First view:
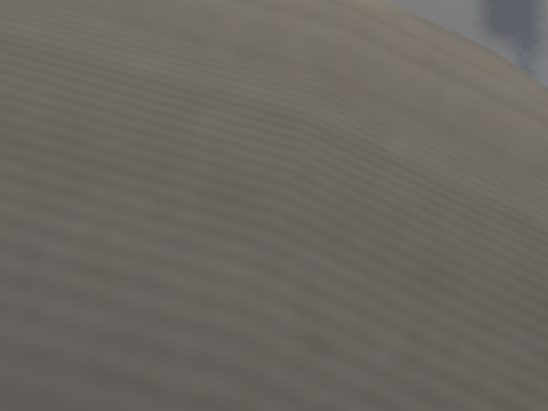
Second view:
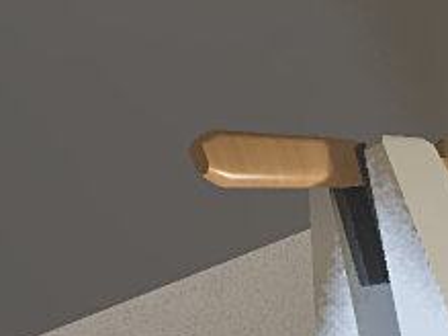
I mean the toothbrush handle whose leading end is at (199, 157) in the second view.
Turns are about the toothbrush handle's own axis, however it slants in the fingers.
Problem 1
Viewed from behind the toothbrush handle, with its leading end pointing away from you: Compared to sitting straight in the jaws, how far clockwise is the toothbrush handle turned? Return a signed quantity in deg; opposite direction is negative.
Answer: 4.6

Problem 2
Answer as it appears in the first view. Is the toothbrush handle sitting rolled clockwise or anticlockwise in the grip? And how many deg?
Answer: clockwise, 4.6°

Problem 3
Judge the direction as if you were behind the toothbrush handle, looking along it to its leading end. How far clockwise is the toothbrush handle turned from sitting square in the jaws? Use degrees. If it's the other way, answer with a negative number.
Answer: 4.6

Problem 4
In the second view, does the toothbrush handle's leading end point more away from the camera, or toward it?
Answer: toward

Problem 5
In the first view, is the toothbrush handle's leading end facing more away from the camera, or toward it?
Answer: away
